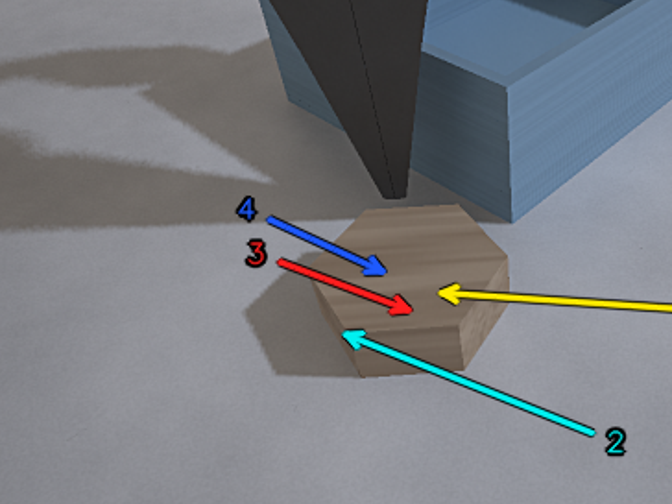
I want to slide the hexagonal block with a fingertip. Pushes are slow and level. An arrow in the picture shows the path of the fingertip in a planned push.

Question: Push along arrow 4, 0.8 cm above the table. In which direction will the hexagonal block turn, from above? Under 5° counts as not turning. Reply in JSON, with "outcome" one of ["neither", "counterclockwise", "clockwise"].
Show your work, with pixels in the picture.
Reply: The push goes from (269, 219) to (382, 271).
In the picture, it goes mostly right.
The center of mass is at (412, 286).
The push's line passes through the center of mass.
Pushing right, through the center of mass, slides it with almost no turn.
Answer: {"outcome": "neither"}
